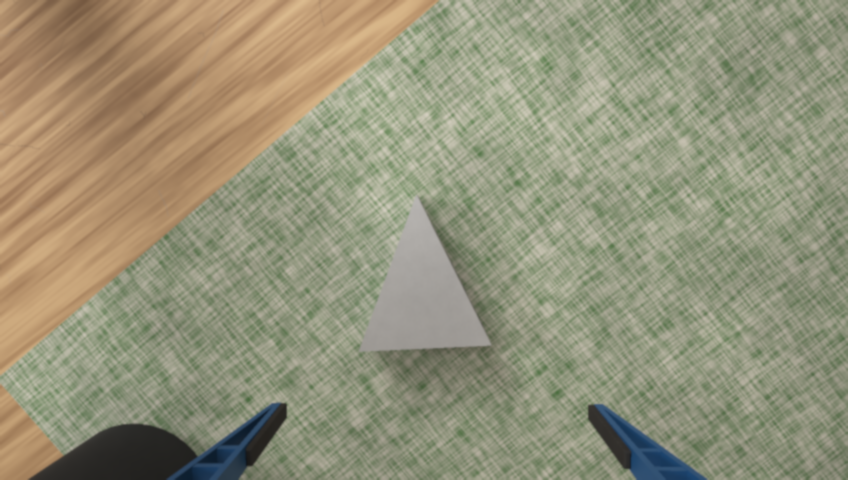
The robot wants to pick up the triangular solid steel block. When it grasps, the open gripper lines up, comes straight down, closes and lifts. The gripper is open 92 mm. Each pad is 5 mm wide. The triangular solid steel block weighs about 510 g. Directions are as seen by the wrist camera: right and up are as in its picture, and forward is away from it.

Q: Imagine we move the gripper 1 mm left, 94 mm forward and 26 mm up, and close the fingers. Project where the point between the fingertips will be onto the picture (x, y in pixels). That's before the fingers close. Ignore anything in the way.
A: (430, 292)

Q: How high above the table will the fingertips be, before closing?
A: 14 mm

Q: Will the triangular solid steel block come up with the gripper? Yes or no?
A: Yes

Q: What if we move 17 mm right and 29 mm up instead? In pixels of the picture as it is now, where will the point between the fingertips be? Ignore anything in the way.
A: (492, 315)

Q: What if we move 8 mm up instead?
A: (436, 386)

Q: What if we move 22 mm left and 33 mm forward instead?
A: (375, 379)

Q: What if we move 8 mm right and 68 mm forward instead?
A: (449, 357)

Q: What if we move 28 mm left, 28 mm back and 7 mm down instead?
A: (325, 477)
